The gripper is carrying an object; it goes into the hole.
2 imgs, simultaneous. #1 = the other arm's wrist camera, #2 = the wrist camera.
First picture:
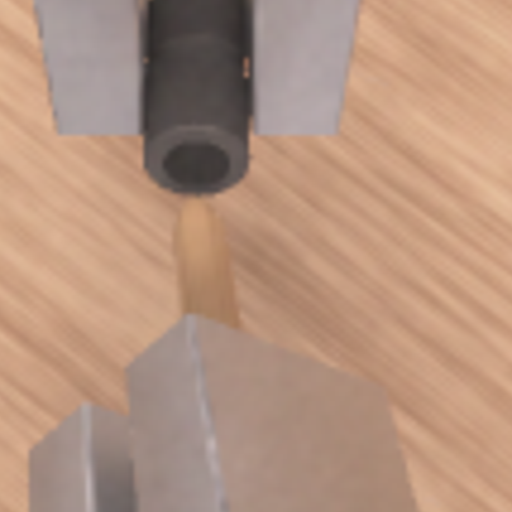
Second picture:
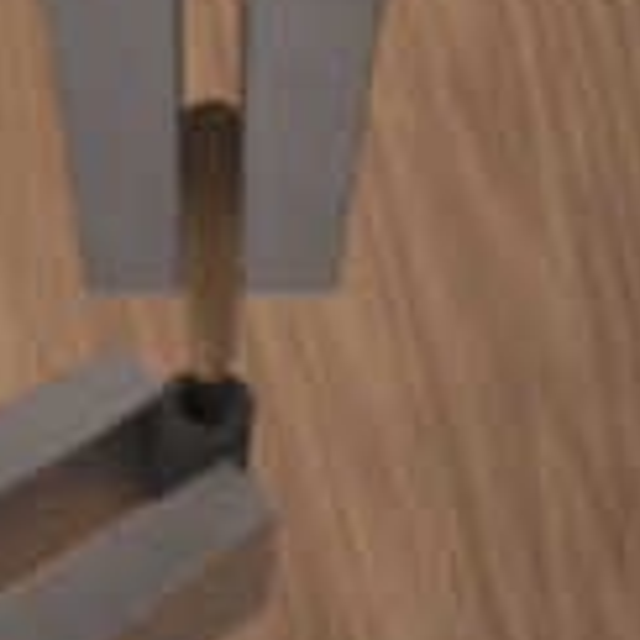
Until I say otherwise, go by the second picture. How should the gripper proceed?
Swing the object's back end 4° right and 4° closer to the camera, pivoting on its tip. Then slide it straight in.
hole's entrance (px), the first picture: (196, 164)
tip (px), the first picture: (196, 209)
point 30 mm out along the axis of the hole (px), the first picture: (195, 466)
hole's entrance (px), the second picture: (207, 402)
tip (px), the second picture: (211, 370)
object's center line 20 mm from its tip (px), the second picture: (211, 214)
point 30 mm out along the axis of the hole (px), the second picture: (230, 189)
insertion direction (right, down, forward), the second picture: [-0.04, 0.65, 0.76]
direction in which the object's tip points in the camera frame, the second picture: [0.03, 0.71, 0.70]
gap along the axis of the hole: 5.2 mm
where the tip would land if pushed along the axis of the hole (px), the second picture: (207, 402)
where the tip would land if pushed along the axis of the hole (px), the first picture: (196, 164)

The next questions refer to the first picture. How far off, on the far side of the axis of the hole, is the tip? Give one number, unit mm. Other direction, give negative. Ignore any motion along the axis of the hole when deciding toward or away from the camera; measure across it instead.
0.0

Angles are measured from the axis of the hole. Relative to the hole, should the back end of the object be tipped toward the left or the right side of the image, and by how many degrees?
Toward the left side, 6 degrees

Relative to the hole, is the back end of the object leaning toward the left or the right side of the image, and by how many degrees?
Toward the right side, 6 degrees
